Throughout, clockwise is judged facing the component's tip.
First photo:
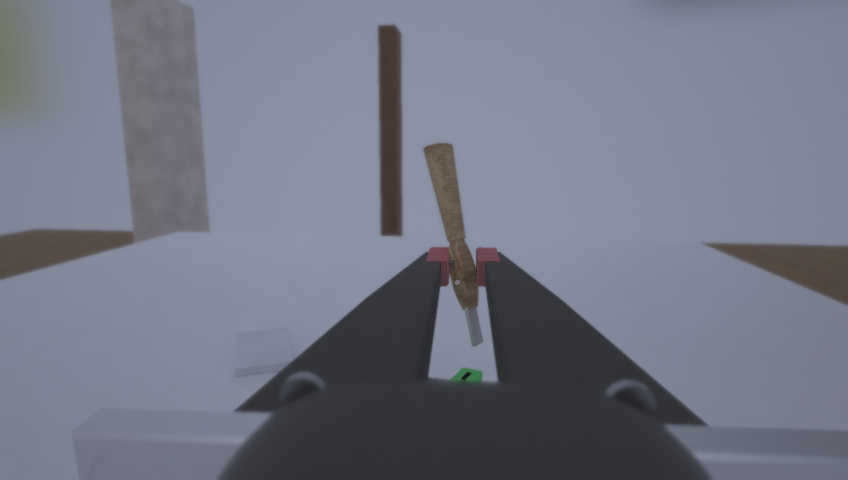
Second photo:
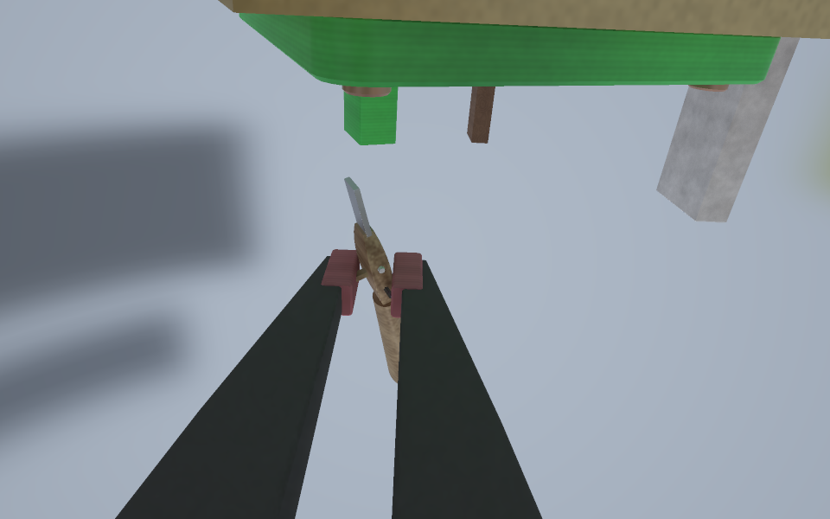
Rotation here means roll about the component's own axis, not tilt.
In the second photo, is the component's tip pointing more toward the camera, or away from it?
Toward
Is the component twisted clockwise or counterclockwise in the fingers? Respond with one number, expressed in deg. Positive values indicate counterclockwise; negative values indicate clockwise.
28
